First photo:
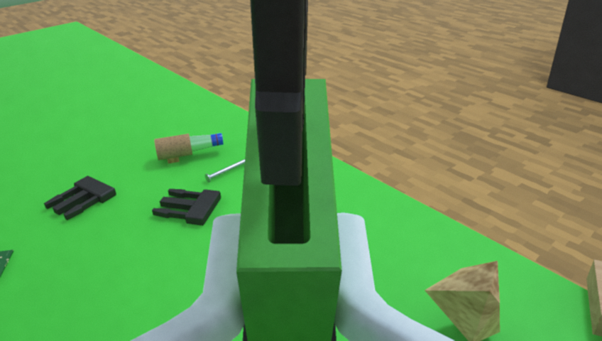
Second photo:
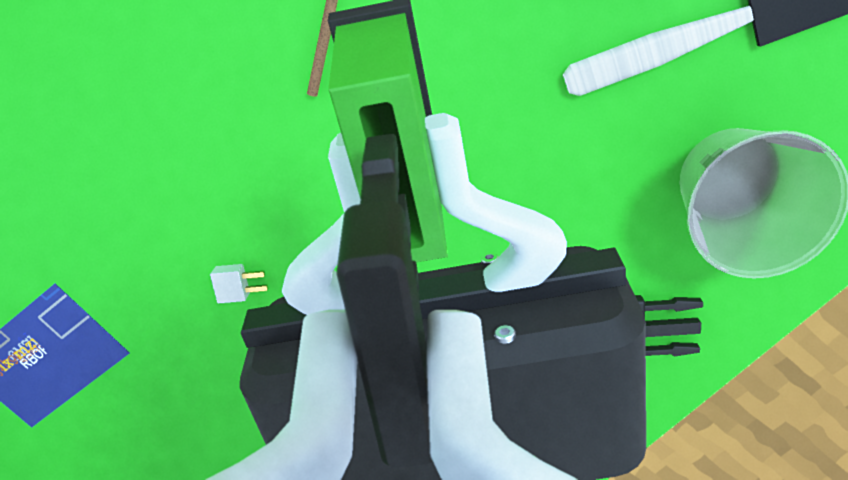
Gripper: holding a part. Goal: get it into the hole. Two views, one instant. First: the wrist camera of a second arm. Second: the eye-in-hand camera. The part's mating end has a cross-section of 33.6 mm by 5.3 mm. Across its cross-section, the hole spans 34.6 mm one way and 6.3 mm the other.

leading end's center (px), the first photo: [286, 116]
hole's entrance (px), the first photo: [288, 157]
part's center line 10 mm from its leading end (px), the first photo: [286, 59]
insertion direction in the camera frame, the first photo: [-0.02, 0.66, 0.75]
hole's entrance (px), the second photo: [393, 182]
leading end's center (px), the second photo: [393, 209]
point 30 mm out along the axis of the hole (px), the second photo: [397, 285]
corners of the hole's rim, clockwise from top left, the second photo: [357, 107], [391, 100], [425, 246], [395, 251]
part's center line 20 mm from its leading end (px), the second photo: [392, 272]
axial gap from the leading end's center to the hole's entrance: 9.2 mm
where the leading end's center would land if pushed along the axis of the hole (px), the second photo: [392, 182]
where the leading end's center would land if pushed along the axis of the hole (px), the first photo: [287, 157]
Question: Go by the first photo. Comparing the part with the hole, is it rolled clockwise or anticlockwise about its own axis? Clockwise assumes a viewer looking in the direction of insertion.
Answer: clockwise
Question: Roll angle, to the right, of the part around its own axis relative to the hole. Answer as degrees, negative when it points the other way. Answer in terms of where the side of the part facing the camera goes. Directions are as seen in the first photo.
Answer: -3
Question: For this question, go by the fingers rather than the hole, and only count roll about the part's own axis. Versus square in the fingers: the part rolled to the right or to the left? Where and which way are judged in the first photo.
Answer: right
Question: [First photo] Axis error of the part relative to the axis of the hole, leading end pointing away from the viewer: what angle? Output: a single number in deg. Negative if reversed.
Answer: -6
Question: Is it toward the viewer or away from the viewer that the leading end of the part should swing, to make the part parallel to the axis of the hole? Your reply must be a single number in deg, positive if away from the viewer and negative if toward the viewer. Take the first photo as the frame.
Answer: 6
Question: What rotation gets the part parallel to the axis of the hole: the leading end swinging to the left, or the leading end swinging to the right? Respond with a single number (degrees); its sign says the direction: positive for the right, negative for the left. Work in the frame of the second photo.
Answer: -1
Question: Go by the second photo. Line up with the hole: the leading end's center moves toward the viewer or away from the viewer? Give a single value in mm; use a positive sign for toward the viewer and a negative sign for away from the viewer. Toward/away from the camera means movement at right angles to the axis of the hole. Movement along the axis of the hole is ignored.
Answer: 0.0
